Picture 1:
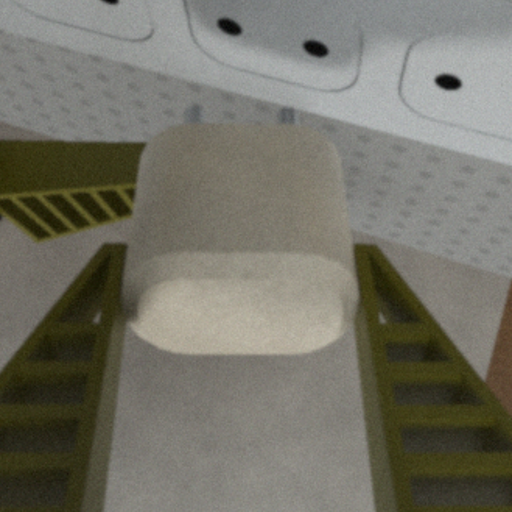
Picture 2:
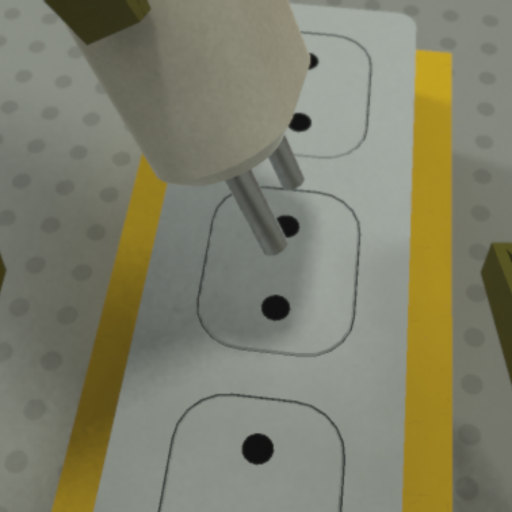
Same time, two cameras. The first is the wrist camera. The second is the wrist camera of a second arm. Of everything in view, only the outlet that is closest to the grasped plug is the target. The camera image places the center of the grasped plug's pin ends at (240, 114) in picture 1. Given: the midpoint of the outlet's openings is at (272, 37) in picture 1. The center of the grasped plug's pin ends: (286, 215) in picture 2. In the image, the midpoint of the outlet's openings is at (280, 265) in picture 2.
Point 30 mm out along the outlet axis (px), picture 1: (226, 164)
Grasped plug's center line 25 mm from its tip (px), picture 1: (240, 191)
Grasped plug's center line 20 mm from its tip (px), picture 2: (236, 114)
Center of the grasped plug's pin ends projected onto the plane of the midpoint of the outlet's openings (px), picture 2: (282, 269)
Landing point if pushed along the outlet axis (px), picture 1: (268, 38)

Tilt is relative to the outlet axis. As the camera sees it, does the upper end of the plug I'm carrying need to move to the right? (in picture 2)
Yes

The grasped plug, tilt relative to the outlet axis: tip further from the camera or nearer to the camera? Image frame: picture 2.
Nearer

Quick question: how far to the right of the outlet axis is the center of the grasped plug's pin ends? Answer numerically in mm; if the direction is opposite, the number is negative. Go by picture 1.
-1

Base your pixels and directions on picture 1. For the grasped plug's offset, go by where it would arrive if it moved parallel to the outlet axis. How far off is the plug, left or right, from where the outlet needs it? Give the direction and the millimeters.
1 mm left
